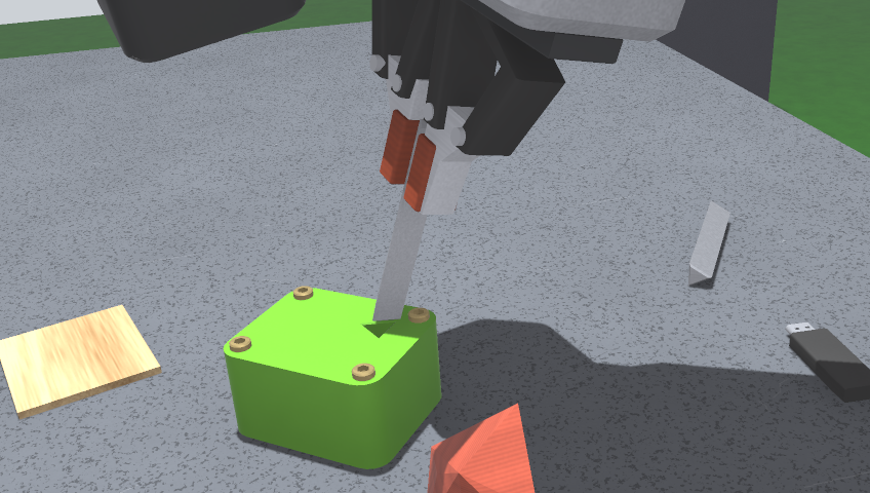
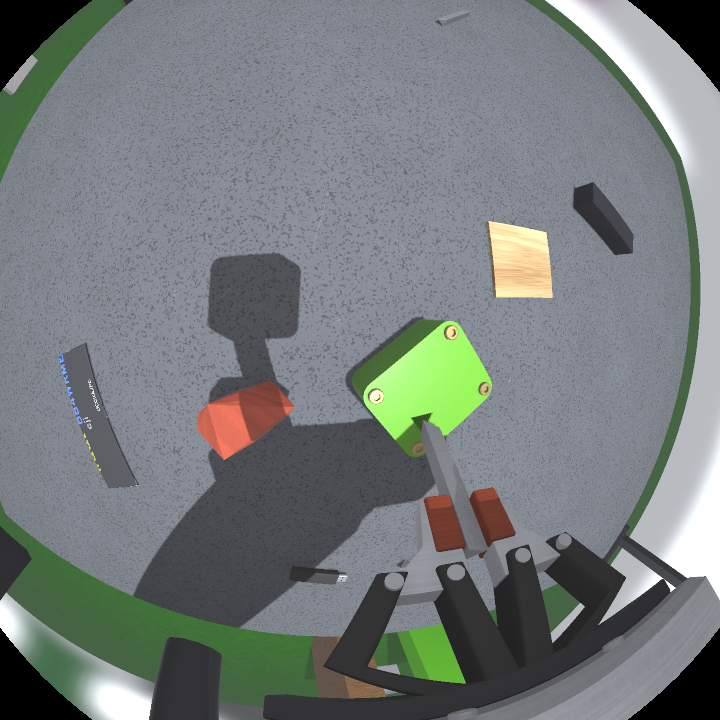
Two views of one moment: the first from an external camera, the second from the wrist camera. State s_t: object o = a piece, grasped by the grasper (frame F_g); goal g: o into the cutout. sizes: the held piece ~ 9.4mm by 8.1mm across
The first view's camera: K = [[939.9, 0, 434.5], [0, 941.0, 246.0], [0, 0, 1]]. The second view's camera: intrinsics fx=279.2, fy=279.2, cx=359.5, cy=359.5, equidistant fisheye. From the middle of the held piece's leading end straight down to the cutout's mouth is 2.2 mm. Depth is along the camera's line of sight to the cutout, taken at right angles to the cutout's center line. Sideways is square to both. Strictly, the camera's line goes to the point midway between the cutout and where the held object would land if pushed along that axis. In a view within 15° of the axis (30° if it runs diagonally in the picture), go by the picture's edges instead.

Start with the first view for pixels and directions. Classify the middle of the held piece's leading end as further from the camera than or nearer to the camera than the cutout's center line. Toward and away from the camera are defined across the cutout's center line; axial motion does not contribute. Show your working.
The first view: tip at x=382, y=316, cutout at x=378, y=327
The second view: tip at x=427, y=427, cutout at x=422, y=421
Let g be the gap along the axis, d the offset away from the first view's camera, and s the offset to the right in the first view
s ≈ 1.4 mm
In the first view it looks 3.1 mm out along the axis: 0.87 g + 0.5 d = 3.1
In the second view it looks 3.4 mm out along the axis: 0.54 g + 0.78 d + 0.33 s = 3.4
Solving: g = 2.3 mm, d = 2.2 mm
Final answer: further
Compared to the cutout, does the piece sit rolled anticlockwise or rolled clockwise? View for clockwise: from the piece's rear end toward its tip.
clockwise
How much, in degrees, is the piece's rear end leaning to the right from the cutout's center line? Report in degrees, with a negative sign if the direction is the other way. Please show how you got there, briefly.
Tip at x=382, y=316
30 mm back along its center line: x=404, y=227
If it were straight, that would be at x=373, y=223
The difference has a component of 30.5 px to the right
At about 3.56 px/mm, that's 30.5 / 3.56 = 8.6 mm
Its rear end leans asin(8.6 / 30) = 17° that way, so its tip points to the left
Final answer: 17
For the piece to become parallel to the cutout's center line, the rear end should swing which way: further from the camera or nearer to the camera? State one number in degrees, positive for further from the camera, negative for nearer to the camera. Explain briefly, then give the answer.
If it were straight, the piece would be seen about 61° from end-on
It's seen about 58° from end-on
Its rear end leans 61 - 58 = 3° nearer to the camera, so its tip points further from the camera
Final answer: 3
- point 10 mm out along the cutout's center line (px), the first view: x=375, y=297
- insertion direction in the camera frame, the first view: [0.06, 0.90, 0.43]
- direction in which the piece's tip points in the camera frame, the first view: [-0.23, 0.86, 0.45]
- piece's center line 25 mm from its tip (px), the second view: x=442, y=468
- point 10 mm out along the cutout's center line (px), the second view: x=432, y=430
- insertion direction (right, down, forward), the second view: [-0.20, -0.16, 0.97]
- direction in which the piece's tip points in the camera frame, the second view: [-0.03, -0.40, 0.92]
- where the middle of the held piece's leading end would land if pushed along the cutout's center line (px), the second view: x=425, y=425
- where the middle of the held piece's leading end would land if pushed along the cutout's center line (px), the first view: x=383, y=323
